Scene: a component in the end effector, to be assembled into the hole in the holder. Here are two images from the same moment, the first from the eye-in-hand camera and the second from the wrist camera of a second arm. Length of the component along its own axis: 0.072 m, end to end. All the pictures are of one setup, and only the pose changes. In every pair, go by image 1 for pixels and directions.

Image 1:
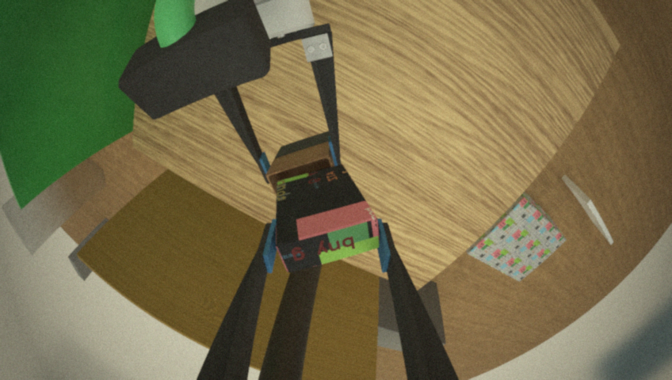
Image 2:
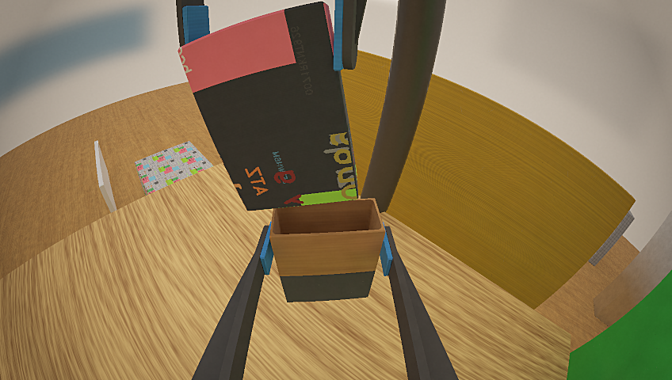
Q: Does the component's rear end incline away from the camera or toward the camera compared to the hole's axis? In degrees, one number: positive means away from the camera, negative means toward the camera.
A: -6
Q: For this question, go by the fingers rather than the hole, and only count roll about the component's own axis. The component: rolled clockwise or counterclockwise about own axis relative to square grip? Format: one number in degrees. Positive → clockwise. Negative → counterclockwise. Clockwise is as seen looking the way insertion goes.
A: -11
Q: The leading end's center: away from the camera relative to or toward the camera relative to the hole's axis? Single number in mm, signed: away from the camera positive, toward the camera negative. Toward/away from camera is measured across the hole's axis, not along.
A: -6
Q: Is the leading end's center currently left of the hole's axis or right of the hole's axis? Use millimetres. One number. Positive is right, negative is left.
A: +9
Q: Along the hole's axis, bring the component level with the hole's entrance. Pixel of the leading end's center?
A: (314, 174)

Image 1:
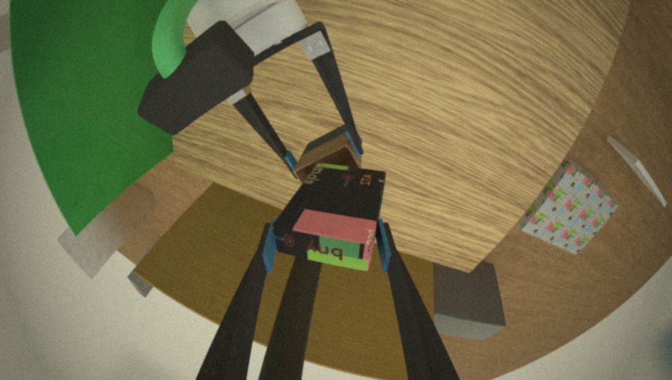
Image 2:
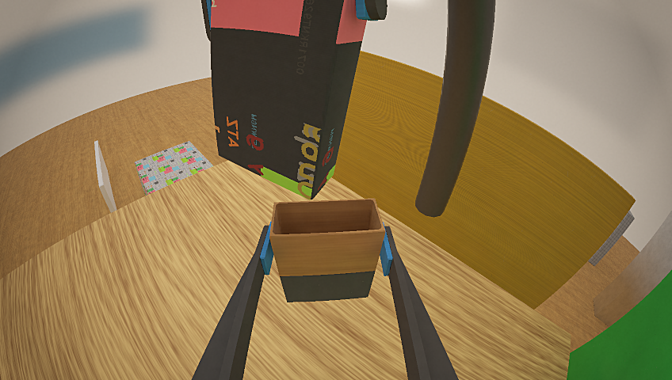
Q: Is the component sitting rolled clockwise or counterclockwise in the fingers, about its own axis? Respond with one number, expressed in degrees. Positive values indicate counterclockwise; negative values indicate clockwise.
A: 0
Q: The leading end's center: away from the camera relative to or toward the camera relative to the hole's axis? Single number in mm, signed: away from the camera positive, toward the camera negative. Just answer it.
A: -12
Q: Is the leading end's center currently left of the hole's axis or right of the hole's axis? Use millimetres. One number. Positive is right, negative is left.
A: +20
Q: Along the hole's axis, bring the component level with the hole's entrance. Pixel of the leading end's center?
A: (352, 162)

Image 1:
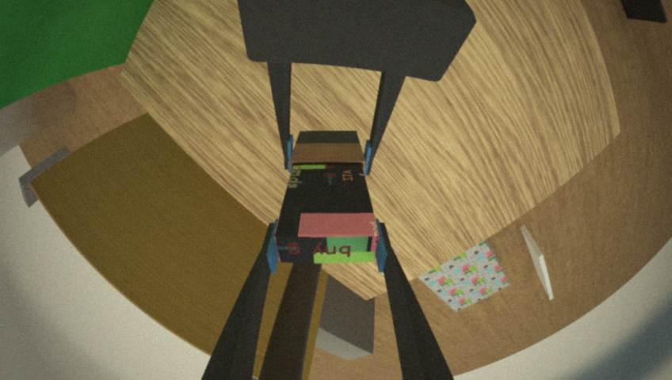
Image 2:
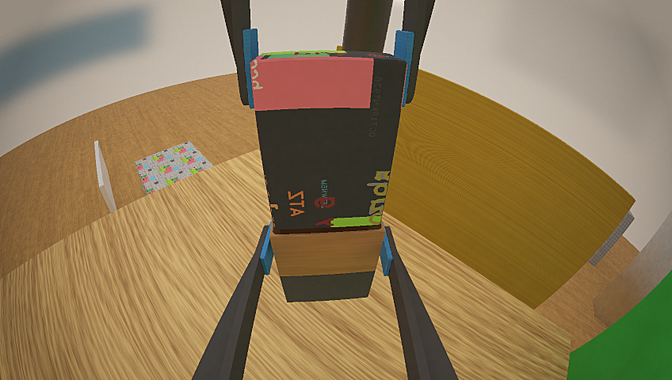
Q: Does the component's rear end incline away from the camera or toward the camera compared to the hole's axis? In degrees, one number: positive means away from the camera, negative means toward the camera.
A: 0
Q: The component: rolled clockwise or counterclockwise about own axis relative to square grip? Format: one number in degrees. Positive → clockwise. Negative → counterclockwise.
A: 0
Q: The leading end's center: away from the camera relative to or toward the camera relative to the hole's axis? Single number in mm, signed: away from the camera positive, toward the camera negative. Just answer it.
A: 0
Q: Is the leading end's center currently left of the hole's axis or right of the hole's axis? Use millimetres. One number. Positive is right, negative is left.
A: 0
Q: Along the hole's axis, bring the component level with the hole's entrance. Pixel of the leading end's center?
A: (327, 175)

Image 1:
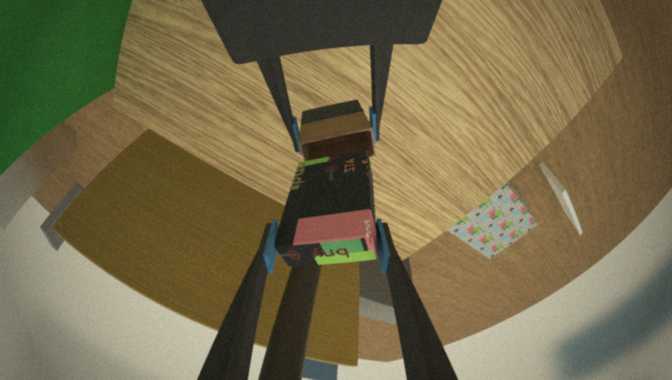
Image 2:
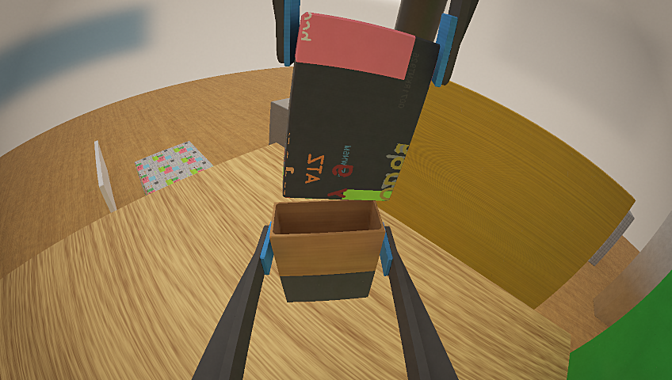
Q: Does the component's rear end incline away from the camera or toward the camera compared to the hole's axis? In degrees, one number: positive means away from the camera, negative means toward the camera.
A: +1
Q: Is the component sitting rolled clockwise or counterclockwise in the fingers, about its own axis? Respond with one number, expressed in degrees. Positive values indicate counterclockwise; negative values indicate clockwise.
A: +16
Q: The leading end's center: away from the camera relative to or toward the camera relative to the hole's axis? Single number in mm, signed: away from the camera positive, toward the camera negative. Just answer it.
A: +6
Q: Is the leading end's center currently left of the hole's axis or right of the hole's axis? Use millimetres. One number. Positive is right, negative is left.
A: -4
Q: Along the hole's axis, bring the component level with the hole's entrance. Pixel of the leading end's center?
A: (334, 157)
